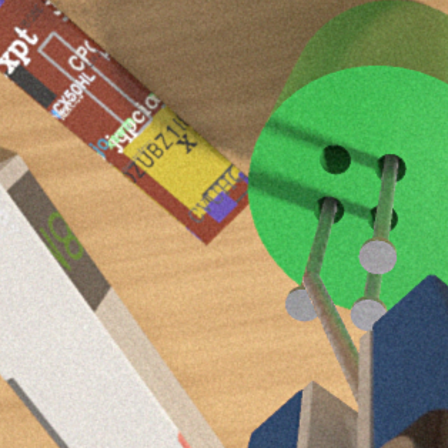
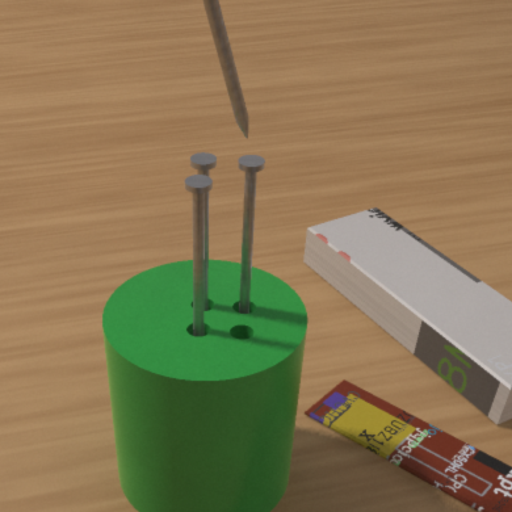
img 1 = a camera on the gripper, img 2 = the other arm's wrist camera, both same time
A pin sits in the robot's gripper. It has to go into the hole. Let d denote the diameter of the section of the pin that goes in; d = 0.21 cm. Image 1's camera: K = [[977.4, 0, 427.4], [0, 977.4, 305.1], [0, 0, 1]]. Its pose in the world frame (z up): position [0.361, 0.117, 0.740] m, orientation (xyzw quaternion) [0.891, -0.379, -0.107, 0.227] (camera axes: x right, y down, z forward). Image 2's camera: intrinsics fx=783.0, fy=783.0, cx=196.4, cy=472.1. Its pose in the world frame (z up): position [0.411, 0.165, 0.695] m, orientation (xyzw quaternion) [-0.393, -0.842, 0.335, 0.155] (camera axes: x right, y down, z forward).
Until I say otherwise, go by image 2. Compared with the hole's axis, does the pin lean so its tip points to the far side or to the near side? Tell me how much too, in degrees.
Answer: Far side, 8 deg
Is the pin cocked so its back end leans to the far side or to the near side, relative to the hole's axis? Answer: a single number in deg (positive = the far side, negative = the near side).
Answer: -8
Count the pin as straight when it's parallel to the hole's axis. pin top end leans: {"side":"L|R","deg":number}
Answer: {"side":"L","deg":16}
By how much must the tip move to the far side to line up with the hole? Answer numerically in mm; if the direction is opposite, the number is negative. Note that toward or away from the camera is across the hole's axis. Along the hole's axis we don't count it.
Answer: +1
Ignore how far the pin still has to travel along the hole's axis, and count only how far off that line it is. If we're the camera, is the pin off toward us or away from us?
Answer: toward us
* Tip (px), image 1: (307, 271)
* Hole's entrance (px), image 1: (335, 159)
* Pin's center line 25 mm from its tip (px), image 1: (353, 367)
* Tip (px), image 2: (247, 138)
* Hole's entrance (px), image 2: (241, 332)
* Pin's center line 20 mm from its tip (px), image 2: (211, 4)
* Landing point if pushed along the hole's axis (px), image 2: (238, 334)
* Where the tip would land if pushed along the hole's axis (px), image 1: (339, 155)
